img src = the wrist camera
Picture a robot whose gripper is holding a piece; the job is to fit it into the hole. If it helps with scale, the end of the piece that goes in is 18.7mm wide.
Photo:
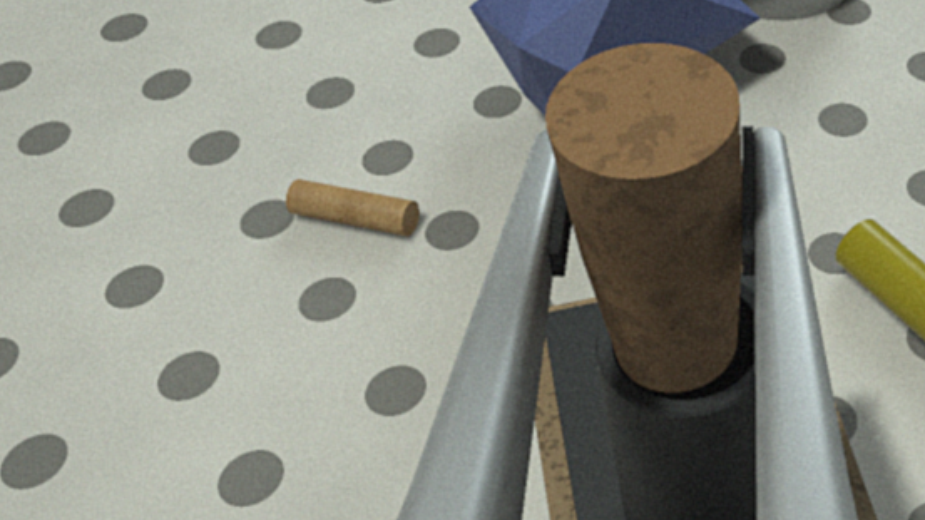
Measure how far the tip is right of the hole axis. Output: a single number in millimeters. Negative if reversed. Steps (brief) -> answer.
Tip at [676, 340], hole at [686, 337]
Gap along the axis ≈ 1.5 mm
Pushed straight in, it lands at [676, 347]
Its miss has a component of 10.7 px left
Scale that way ≈ 7.81 px/mm
Offset = 10.7 / 7.81 = 1.4 mm
=> -1.4
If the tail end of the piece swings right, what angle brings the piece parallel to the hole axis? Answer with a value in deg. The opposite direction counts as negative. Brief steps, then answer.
Tip at [676, 340]
30 mm back along its center line: [653, 180]
If it were straight, that would be at [660, 175]
The difference has a component of 7.5 px left
At about 9.22 px/mm, that's 7.5 / 9.22 = 0.8 mm
Its tail end leans asin(0.8 / 30) = 2° that way, so its tip points right
=> +2
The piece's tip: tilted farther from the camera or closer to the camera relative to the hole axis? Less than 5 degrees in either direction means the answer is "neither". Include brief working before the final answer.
Tip at [676, 340]
30 mm back along its center line: [653, 180]
If it were straight, that would be at [660, 175]
The difference has a component of 4.3 px closer to the camera
At about 6.56 px/mm, that's 4.3 / 6.56 = 0.7 mm
Its tail end leans asin(0.7 / 30) = 1° that way, so its tip points farther from the camera
=> neither
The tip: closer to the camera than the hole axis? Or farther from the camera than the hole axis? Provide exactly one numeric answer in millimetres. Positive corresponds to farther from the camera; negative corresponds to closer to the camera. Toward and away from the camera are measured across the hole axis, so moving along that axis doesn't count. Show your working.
Tip at [676, 340], hole at [686, 337]
Gap along the axis ≈ 1.5 mm
Pushed straight in, it lands at [676, 347]
Its miss has a component of 8.9 px closer to the camera
Scale that way ≈ 6.3 px/mm
Offset = 8.9 / 6.3 = 1.4 mm
=> -1.4
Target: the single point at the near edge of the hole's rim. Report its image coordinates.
[692, 399]
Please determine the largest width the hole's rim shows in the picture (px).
150 px
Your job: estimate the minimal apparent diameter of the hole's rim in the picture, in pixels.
120 px
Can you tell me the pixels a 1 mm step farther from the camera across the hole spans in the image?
6.3
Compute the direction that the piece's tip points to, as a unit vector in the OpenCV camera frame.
[0.04, 0.68, 0.74]
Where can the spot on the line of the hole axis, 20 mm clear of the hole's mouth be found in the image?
[677, 234]
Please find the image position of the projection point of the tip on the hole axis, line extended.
[686, 330]
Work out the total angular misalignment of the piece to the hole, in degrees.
2 degrees
